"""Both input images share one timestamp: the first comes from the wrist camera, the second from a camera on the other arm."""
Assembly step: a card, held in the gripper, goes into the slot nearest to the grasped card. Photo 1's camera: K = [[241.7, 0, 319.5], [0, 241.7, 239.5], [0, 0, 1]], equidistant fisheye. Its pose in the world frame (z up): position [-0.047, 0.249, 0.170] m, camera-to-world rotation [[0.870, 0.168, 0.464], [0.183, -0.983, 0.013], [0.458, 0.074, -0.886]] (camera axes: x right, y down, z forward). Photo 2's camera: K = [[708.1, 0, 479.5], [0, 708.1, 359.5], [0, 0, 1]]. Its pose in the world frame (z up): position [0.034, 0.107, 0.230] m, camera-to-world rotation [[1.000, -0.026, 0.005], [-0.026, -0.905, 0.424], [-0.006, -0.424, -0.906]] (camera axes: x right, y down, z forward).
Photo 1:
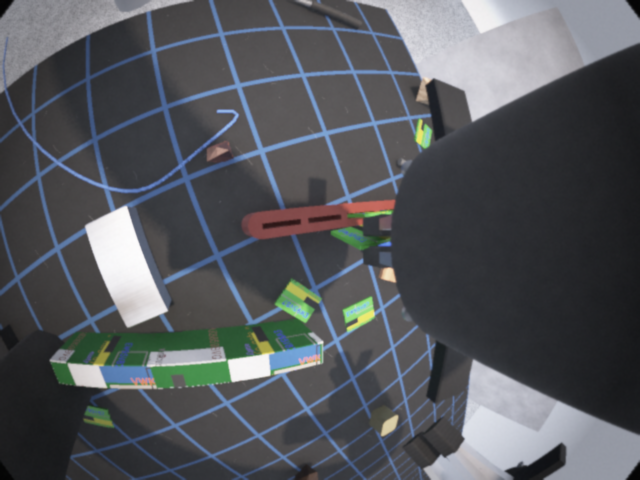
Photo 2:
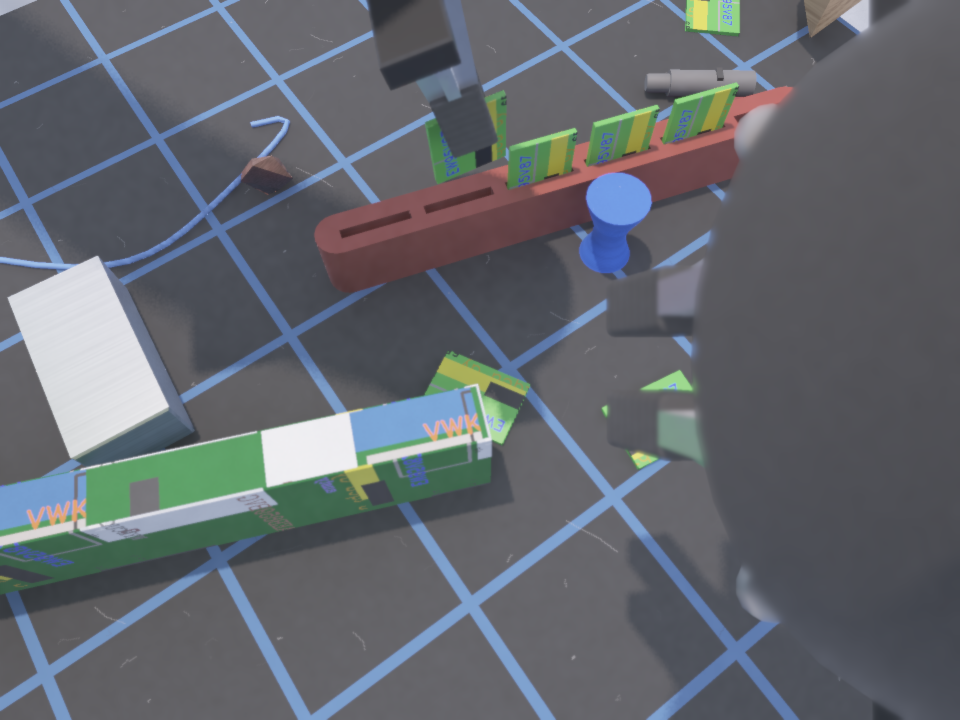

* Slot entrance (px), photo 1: (325, 218)
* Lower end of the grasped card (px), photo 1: (348, 229)
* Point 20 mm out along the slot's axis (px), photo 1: (341, 218)
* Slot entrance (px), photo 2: (458, 200)
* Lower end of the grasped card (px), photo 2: (470, 167)
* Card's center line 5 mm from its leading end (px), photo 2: (469, 159)
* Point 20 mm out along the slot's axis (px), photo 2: (456, 161)
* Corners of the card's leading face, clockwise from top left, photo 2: (435, 179), (503, 150), (505, 156), (437, 184)
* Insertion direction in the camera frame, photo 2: [0.01, 0.42, 0.91]
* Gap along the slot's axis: 23.4 mm
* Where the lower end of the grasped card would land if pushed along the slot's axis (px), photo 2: (471, 212)
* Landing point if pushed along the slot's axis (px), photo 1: (329, 227)
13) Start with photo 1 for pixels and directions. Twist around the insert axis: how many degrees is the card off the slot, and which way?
4°, counterclockwise
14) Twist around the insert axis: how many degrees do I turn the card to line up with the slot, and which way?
4°, clockwise
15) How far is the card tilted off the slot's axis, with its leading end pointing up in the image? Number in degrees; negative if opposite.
+10
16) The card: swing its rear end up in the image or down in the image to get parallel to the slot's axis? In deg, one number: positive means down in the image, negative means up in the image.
-10
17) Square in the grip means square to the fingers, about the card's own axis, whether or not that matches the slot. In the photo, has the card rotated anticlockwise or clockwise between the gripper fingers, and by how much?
It has rotated 12° anticlockwise between the fingers.
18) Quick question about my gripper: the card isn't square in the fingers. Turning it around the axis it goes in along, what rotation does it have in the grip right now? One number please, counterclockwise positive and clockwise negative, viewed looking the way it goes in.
12°
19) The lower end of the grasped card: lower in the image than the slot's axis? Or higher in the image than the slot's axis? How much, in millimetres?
Lower, 6.1 mm
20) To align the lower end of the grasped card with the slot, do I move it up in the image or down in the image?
Up
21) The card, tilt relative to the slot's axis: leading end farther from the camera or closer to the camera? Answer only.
Farther
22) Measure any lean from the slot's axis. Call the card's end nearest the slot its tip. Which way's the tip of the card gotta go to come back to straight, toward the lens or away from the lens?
Toward
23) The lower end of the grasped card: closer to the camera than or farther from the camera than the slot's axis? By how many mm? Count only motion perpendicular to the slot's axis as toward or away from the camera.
Farther, 3.4 mm
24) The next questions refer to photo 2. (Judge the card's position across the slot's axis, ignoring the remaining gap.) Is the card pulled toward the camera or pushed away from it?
pulled
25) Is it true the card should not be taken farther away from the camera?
No
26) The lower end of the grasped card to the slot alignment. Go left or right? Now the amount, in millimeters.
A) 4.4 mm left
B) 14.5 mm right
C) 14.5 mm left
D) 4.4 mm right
A
